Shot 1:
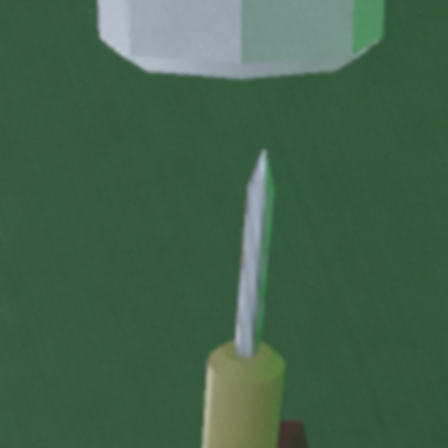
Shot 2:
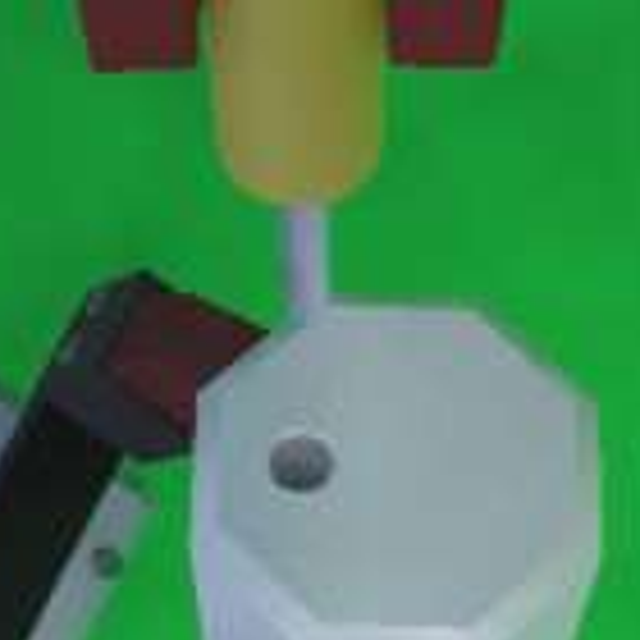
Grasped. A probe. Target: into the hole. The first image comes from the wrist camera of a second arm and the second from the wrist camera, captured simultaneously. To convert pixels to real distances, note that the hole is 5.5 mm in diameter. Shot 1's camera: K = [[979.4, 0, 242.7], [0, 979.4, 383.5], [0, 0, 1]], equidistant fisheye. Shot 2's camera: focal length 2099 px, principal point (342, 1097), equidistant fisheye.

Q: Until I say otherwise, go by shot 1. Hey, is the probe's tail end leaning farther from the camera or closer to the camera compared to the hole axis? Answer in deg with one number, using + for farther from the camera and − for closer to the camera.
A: 1

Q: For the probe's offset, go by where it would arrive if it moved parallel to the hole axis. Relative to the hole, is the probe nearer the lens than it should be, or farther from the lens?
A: Nearer

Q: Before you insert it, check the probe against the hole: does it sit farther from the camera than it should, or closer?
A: Closer

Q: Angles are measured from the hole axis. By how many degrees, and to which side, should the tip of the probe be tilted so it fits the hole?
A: 4° to the left

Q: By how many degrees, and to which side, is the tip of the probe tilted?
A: 4° to the right
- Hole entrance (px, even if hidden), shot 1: (214, 63)
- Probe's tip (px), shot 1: (264, 151)
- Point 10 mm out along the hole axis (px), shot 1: (215, 136)
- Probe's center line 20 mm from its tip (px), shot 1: (252, 287)
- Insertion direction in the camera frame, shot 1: [0.00, -0.86, -0.51]
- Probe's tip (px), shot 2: (308, 329)
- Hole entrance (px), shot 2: (301, 460)
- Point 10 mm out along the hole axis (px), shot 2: (300, 409)
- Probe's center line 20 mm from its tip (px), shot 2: (303, 218)
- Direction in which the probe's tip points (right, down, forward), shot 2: [0.00, 0.07, 1.00]
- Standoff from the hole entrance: 11.4 mm
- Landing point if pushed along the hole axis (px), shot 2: (308, 391)
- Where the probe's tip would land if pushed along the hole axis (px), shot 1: (264, 66)
